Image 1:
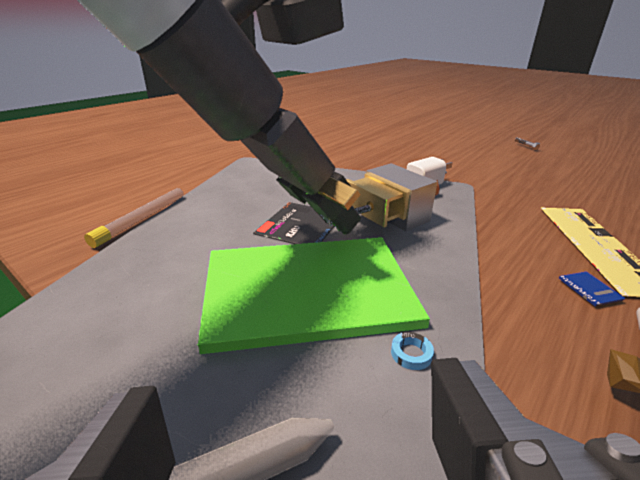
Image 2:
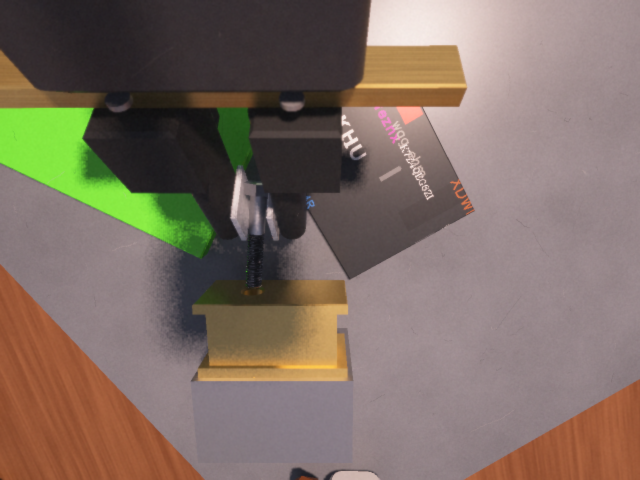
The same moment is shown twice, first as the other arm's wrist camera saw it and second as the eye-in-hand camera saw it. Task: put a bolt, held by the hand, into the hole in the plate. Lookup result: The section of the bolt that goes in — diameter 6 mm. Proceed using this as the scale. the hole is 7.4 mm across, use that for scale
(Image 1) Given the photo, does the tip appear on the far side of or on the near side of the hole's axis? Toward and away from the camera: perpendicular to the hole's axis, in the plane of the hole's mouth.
Far side
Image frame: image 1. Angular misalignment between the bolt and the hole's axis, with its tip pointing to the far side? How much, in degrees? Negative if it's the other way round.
-5
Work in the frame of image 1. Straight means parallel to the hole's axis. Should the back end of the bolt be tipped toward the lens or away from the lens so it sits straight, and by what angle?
Toward the lens, 5°
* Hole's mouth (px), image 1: (370, 206)
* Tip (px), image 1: (368, 208)
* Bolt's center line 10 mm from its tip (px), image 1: (359, 210)
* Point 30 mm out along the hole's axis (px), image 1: (342, 215)
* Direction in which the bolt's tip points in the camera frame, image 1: [0.86, -0.26, 0.44]
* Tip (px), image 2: (253, 285)
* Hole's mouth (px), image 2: (253, 290)
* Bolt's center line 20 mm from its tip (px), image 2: (256, 232)
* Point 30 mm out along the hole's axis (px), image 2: (249, 209)
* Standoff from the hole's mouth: 1.6 mm
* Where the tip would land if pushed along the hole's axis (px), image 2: (253, 289)
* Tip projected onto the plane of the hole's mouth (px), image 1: (370, 207)
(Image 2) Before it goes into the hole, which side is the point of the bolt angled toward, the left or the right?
It's angled toward the left.
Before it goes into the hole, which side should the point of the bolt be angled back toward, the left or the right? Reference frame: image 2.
It should be angled back toward the right.
